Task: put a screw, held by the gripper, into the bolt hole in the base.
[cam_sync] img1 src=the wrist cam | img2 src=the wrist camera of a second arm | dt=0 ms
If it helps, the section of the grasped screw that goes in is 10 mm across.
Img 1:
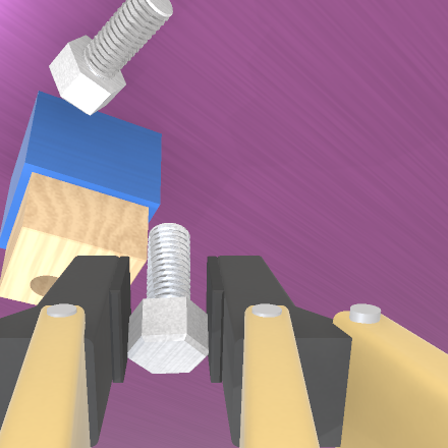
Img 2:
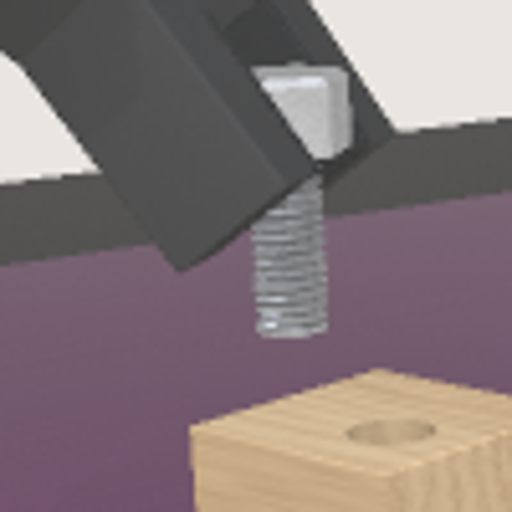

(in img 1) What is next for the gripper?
Move the screw 29.0 mm to the left and 29.9 mm further from the camera. Then push it straight in.
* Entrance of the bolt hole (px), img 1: x=49, y=286
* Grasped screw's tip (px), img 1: x=169, y=235
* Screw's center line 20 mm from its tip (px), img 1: x=168, y=305
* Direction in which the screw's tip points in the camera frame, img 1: [0.00, -0.84, 0.55]
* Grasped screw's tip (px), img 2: x=292, y=329
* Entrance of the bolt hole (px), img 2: x=391, y=431
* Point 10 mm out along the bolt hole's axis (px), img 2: x=388, y=347
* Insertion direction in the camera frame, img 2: [0.05, 0.92, 0.38]
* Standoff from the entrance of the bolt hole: 3.1 mm
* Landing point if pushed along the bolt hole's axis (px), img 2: x=294, y=352
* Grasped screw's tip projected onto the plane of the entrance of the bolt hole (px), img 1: x=169, y=225
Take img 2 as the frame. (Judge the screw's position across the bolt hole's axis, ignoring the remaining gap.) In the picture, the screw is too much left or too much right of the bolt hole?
Too much left
